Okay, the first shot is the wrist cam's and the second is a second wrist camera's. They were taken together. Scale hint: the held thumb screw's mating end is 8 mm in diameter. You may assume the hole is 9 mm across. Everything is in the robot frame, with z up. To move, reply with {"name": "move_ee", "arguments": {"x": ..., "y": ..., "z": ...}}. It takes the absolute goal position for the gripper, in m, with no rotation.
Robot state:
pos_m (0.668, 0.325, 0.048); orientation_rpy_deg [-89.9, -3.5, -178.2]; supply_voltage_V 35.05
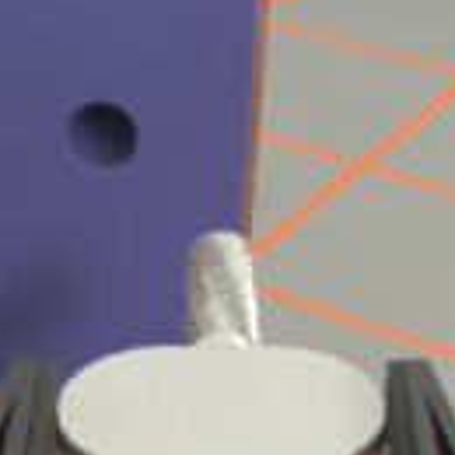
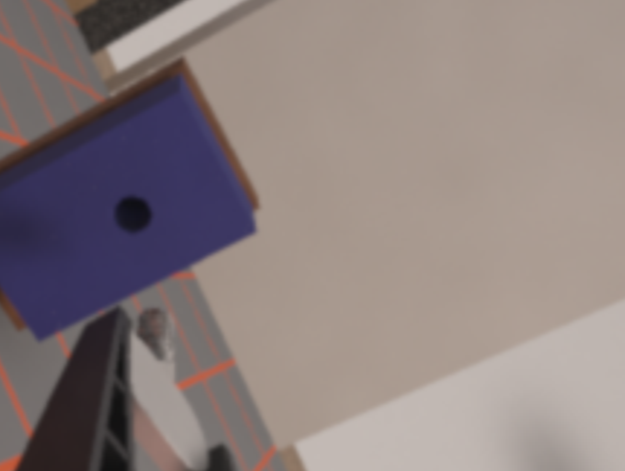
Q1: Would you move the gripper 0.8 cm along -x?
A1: {"name": "move_ee", "arguments": {"x": 0.660, "y": 0.325, "z": 0.048}}
